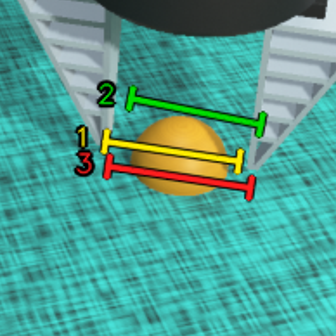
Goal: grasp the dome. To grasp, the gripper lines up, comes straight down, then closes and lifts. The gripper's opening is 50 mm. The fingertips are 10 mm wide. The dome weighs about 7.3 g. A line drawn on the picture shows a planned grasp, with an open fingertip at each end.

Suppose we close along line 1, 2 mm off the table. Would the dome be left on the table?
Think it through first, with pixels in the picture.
Open fingertips: (105, 141) and (239, 161)
Way in: clear.
The fingers overlap it by 16 mm from their tips.
Width at the pads: 34 mm
Once gripped, the pads press on it about 5° from head-on.
Weight: about 7.3 g
Center of mass: (180, 150), 4 mm horizontally from the middle of where it's gripped
The pads can hold that.
Answer: No
